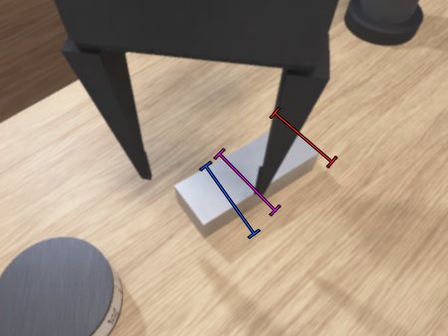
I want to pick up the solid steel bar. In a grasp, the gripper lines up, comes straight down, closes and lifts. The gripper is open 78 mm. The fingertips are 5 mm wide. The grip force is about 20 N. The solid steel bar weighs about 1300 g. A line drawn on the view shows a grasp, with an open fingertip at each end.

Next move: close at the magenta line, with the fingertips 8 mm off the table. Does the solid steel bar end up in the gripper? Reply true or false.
true
